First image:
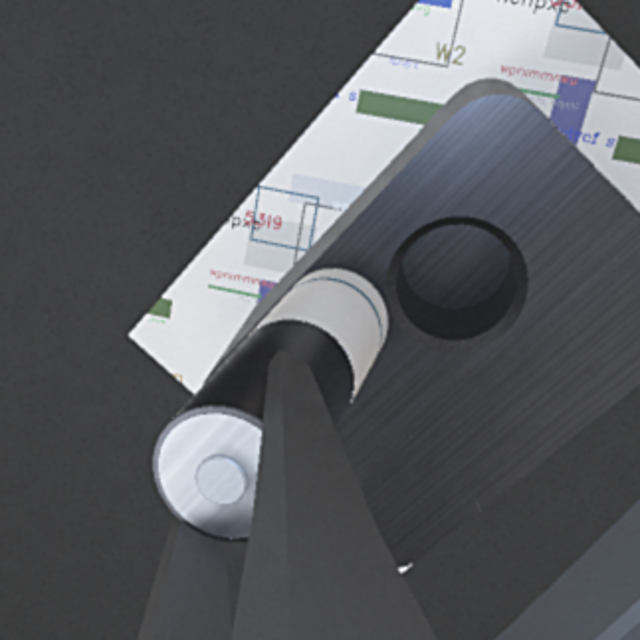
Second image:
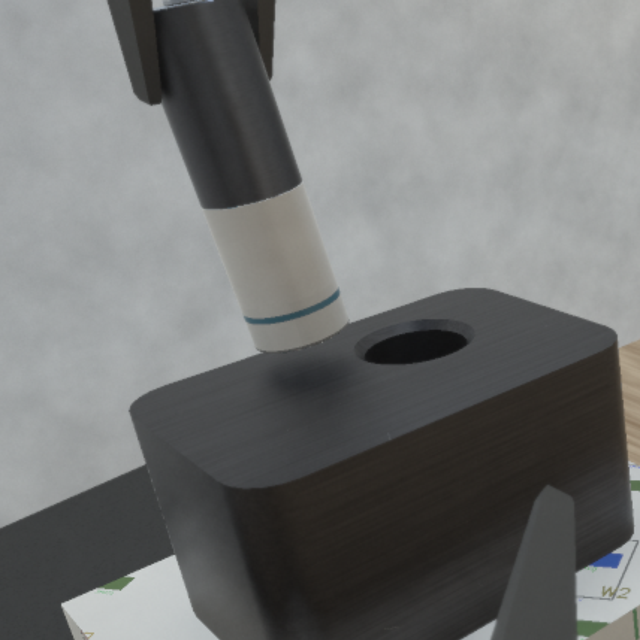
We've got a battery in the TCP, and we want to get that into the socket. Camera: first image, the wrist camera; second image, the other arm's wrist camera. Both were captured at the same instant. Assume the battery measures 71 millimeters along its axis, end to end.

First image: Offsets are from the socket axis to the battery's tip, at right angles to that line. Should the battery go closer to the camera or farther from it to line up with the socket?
Closer
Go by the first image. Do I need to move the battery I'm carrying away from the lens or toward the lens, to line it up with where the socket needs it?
I need to move it toward the lens.
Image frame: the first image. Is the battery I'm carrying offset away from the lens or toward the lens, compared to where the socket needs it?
It's offset away from the lens.
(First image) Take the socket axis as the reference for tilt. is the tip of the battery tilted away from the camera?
no
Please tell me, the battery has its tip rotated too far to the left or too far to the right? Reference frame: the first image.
Too far to the right.
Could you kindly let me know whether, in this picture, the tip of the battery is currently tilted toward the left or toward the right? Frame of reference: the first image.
The tip is tilted toward the right.
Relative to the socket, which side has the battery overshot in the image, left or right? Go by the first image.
Left
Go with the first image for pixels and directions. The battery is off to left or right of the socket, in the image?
Left
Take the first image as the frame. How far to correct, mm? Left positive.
-22 mm
